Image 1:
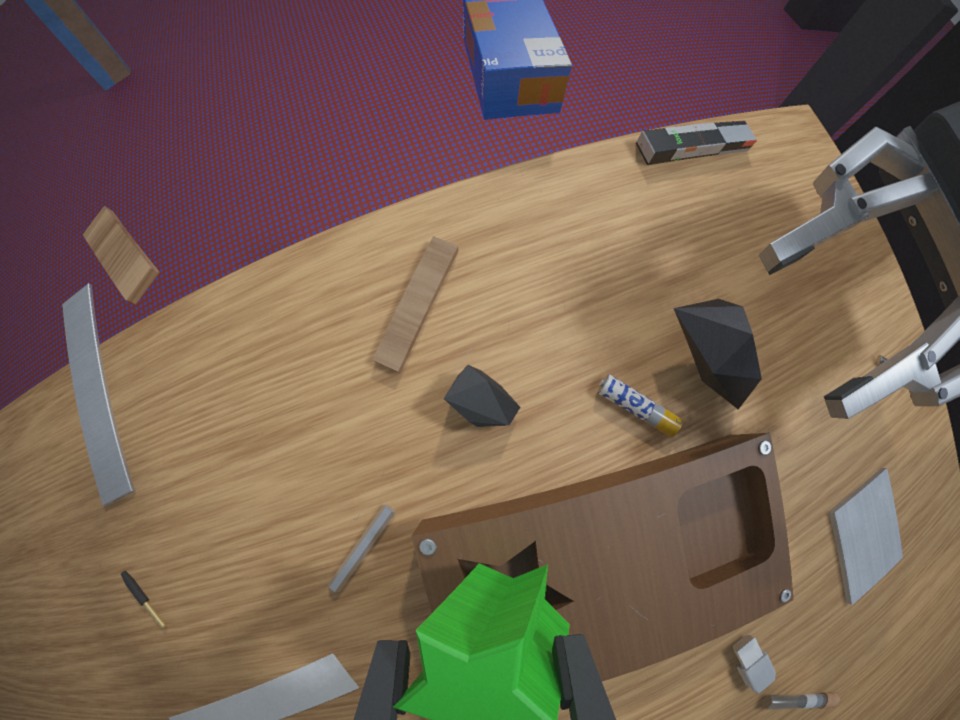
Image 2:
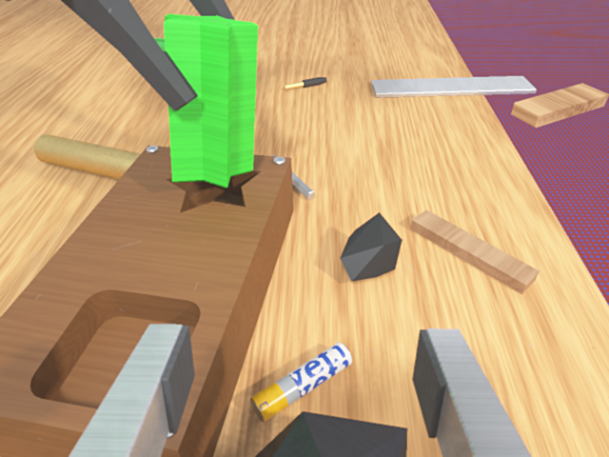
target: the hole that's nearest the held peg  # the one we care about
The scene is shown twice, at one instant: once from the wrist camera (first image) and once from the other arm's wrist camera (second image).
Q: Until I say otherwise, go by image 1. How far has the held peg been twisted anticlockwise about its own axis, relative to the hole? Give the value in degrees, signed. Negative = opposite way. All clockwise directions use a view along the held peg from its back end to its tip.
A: -12
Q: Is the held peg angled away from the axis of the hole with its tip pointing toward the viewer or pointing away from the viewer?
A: Away
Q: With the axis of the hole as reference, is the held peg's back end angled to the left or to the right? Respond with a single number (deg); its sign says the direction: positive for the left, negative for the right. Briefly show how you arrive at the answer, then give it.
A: Tip at (514, 606)
50 mm back along its center line: (487, 664)
If it were straight, that would be at (529, 666)
The difference has a component of 40.5 px to the left
At about 3.6 px/mm, that's 40.5 / 3.6 = 11.2 mm
Its back end leans asin(11.2 / 50) = 13° that way, so its tip points to the right
Final answer: 13
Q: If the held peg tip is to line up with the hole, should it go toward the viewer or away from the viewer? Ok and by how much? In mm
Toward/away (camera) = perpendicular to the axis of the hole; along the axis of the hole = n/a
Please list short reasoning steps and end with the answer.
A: Image 1: tip at (514, 606), hole at (508, 599)
Image 2: tip at (209, 172), hole at (213, 184)
Let g be the gap along the axis, d the offset away from image 1's camera, and s the offset to the right in image 1
s ≈ 1.5 mm
In image 1 it looks 3.4 mm out along the axis: 0.35 g + 0.94 d - 0.01 s = 3.4
In image 2 it looks 6.0 mm out along the axis: 0.83 g + 0.25 d - 0.51 s = 6.0
Solving: g = 7.9 mm, d = 0.7 mm
Final answer: 0.7 mm toward
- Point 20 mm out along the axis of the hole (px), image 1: (512, 617)
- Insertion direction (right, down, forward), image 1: [-0.01, 0.17, 0.99]
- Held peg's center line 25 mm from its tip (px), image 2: (208, 123)
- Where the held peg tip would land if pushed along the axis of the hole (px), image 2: (211, 185)
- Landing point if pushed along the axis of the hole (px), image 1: (512, 599)
